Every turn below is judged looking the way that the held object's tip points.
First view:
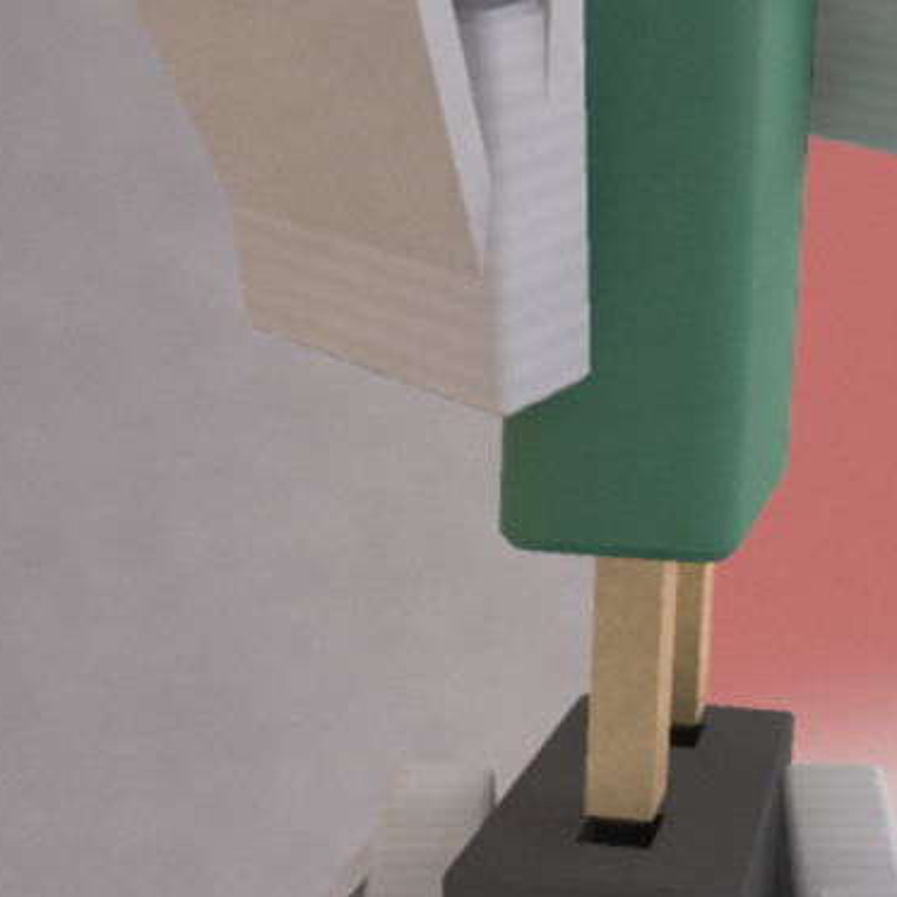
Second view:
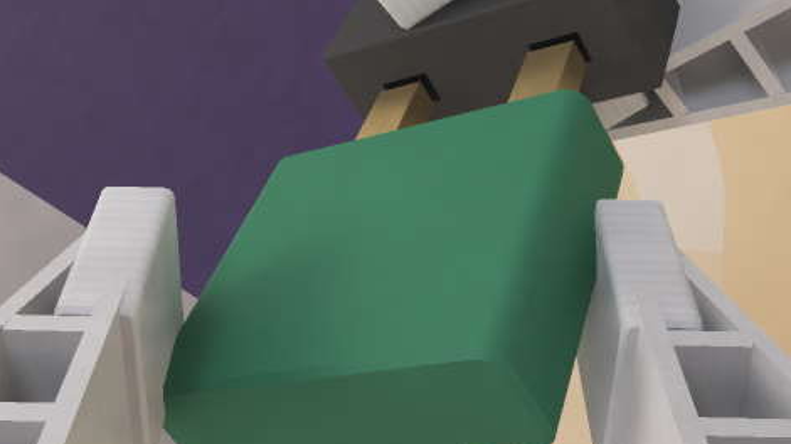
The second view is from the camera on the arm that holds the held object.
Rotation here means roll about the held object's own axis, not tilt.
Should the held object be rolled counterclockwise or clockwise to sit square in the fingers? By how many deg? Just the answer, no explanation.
32° clockwise
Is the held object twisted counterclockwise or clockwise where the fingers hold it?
Counterclockwise
